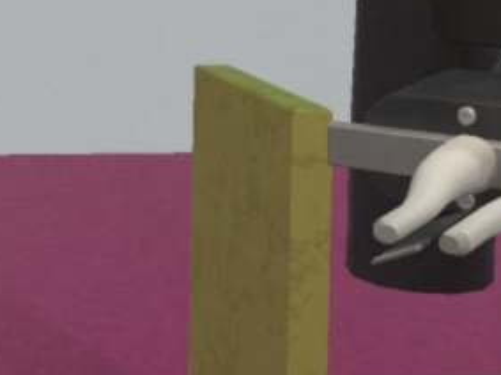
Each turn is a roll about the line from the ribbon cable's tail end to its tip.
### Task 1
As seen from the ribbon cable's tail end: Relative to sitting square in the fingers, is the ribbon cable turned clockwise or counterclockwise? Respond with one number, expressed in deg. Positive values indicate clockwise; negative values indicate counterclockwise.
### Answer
25

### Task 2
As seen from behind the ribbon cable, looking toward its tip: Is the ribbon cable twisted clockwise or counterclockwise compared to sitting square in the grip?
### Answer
Clockwise

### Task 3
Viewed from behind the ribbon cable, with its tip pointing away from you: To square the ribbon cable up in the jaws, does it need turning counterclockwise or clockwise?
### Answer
Counterclockwise

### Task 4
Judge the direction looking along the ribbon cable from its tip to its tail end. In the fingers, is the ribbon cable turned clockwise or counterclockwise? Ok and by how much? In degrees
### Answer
Counterclockwise, 25°
